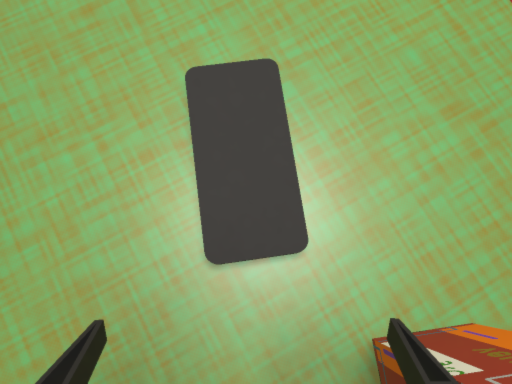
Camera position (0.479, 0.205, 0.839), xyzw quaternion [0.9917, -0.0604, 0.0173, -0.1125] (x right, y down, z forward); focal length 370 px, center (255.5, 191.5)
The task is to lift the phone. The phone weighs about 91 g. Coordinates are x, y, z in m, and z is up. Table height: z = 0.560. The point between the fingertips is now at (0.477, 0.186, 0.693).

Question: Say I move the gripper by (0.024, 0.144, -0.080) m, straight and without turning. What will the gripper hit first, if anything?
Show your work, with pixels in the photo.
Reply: Path of the gripper's tip: (247, 329) to (258, 82)
Height above the table: 0.133 m to 0.053 m
Nothing is in the way.
Answer: Nothing
